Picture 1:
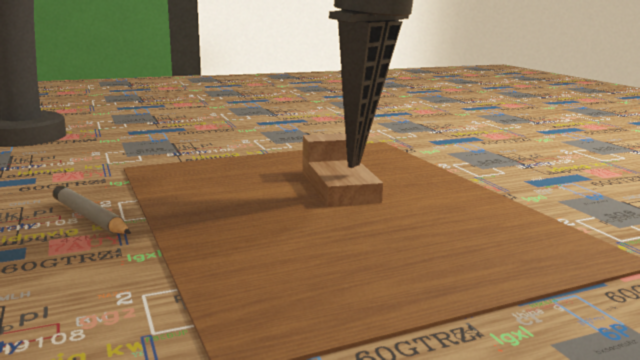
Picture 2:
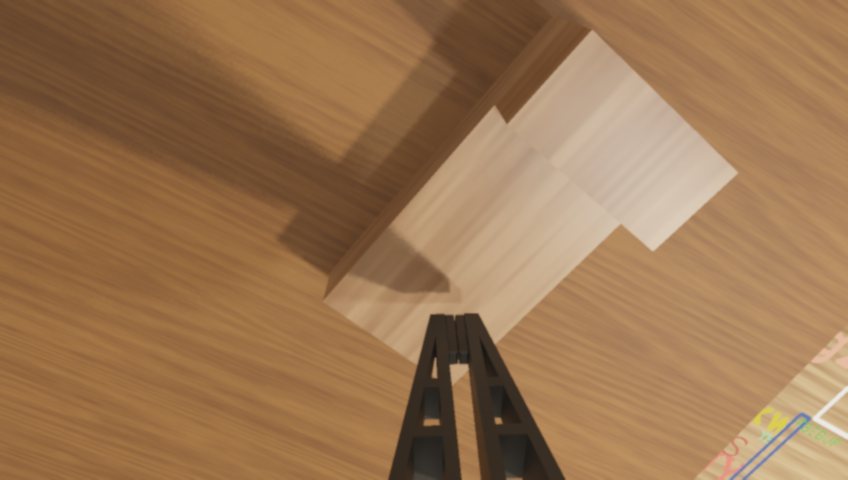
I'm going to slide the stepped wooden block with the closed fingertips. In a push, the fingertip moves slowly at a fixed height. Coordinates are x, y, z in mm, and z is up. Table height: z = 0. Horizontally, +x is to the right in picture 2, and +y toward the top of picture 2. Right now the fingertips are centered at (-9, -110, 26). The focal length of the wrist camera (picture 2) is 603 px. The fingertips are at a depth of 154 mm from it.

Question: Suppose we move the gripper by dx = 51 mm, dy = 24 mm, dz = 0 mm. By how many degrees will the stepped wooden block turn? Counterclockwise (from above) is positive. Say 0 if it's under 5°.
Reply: 0

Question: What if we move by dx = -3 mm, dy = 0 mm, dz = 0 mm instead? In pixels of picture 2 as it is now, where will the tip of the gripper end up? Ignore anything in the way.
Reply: (442, 320)

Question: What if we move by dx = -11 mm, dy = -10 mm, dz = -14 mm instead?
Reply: (412, 322)

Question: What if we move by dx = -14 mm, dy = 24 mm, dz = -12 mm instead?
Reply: (398, 213)

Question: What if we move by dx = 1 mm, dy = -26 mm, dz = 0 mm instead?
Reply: (456, 400)

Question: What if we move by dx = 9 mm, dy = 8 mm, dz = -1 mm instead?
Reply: (490, 288)
